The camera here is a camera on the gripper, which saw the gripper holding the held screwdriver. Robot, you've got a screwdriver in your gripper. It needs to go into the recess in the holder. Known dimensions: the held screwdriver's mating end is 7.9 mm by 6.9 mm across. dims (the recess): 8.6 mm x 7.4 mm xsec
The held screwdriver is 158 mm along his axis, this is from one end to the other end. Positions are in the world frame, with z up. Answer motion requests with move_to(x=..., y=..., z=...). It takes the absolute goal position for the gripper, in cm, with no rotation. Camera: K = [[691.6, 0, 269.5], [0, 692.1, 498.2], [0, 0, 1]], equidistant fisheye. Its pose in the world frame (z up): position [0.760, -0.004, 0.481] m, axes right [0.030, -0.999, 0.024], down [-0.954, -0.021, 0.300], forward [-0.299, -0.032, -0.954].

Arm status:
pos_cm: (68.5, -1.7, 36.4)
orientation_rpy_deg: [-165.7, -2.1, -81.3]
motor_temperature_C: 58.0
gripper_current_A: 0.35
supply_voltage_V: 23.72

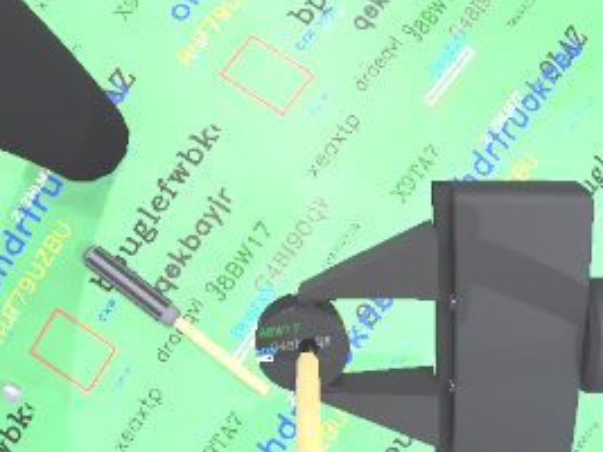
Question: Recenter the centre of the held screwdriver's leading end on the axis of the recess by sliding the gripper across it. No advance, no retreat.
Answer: move_to(x=68.8, y=-1.8, z=36.5)
